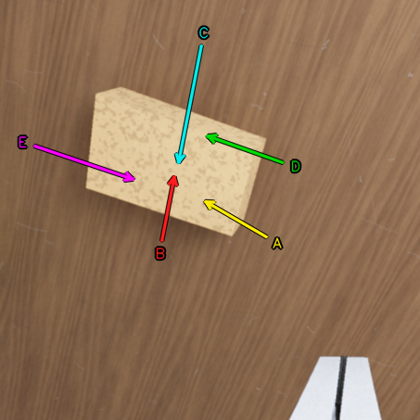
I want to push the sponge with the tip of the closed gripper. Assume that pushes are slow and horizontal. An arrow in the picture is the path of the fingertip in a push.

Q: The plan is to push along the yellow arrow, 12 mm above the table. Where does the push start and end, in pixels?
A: From (266, 236) to (205, 201)

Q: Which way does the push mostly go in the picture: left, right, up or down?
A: left

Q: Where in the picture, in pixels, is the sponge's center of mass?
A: (177, 162)

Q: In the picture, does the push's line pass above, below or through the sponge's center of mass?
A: Below it

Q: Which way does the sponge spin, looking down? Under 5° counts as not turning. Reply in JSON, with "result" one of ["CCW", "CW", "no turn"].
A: {"result": "CW"}
